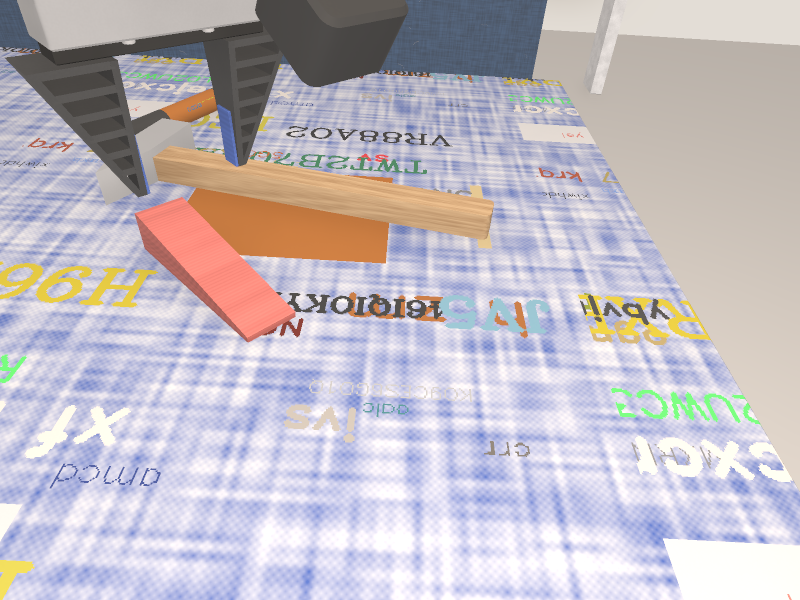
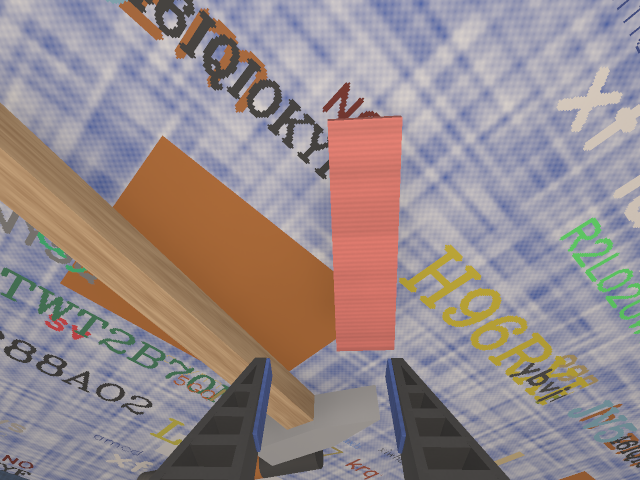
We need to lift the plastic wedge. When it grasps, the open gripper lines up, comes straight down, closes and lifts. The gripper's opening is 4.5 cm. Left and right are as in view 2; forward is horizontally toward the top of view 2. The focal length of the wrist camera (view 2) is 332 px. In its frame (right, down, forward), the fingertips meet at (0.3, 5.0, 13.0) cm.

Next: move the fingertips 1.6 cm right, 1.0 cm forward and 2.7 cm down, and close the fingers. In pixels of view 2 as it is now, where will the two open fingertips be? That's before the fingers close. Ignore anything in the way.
(314, 300) and (415, 300)

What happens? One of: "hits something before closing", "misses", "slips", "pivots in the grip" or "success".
success

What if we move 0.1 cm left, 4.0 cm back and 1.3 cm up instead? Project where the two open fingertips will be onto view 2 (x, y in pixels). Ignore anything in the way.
(270, 453) and (377, 455)

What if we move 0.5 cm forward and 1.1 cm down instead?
(274, 335) and (383, 335)

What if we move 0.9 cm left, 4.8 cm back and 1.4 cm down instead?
(264, 404) and (353, 405)

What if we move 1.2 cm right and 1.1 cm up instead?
(300, 392) and (424, 392)

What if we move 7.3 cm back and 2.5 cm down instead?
(287, 412) and (366, 412)

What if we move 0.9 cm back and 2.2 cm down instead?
(280, 338) and (377, 339)
